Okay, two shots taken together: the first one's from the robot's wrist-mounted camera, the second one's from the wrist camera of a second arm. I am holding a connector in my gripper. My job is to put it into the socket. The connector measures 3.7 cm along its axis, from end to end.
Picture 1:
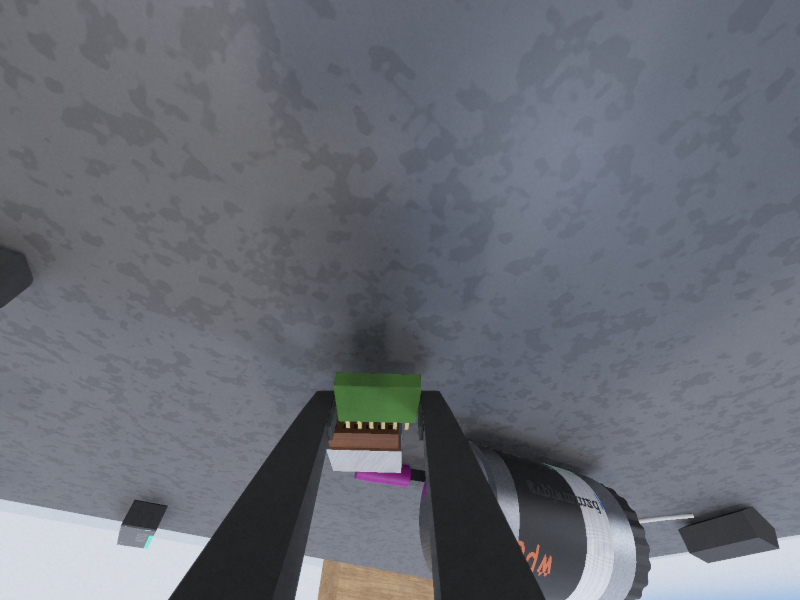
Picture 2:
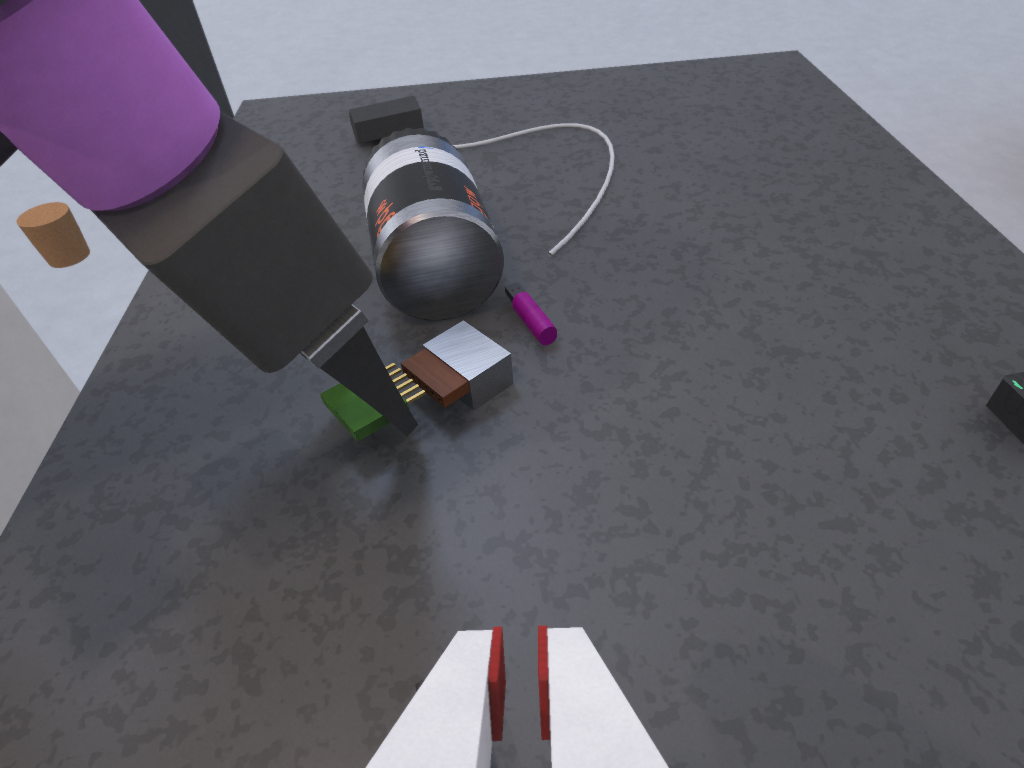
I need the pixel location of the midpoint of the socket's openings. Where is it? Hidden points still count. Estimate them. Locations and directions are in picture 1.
[362, 426]

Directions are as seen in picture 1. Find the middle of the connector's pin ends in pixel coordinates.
[377, 427]

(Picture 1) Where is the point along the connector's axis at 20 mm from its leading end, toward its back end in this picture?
[377, 403]

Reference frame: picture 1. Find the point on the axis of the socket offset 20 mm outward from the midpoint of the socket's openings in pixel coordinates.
[358, 402]

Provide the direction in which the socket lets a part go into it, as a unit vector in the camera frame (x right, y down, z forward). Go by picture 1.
[0.00, 0.73, 0.68]

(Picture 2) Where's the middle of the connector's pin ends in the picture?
[409, 377]

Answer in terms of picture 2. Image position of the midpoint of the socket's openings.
[422, 385]

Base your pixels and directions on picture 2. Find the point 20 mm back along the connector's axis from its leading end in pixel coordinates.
[371, 398]

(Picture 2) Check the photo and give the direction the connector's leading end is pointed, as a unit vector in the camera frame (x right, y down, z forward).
[0.77, -0.47, 0.43]

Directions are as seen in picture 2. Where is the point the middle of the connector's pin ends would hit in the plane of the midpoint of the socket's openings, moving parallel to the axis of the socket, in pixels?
[412, 375]

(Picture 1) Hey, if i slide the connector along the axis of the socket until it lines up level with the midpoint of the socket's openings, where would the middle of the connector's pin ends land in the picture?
[377, 429]

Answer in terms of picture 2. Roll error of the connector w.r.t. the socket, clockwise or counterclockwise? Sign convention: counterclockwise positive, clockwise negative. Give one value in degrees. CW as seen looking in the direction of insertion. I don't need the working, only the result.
+2

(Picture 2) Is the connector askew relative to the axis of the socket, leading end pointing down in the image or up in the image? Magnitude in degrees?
3° down

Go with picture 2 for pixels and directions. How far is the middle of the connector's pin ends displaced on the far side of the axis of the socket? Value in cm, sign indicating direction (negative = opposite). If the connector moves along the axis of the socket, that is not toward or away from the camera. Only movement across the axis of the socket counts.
+0.4

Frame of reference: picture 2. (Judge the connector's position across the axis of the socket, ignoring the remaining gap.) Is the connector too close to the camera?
No.

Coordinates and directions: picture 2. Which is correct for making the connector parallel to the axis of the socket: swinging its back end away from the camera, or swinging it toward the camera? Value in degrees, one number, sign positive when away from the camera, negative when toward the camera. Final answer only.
-1
